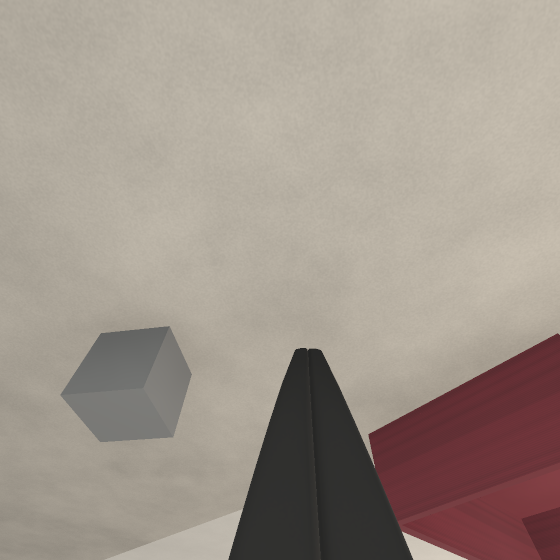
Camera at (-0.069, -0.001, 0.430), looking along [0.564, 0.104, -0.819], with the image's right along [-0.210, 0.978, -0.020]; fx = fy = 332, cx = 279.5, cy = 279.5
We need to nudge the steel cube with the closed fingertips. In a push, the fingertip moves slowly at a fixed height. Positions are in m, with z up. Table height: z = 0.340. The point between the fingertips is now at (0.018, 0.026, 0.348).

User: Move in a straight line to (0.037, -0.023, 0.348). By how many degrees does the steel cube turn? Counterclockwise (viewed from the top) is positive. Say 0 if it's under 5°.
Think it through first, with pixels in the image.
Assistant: The push goes from (307, 356) to (167, 368).
In the image, it goes mostly left.
The center of mass is at (135, 383). Projected to the push's height, it's at (141, 371).
The push's line passes through the center of mass.
Pushing left, through the center of mass, slides it with almost no turn.
Answer: 0

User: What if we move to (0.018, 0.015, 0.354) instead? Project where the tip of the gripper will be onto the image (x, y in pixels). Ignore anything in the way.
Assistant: (276, 364)

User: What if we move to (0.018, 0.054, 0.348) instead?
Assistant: (380, 368)

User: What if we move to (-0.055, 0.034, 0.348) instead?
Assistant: (419, 155)

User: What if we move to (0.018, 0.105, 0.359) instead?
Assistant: (522, 415)
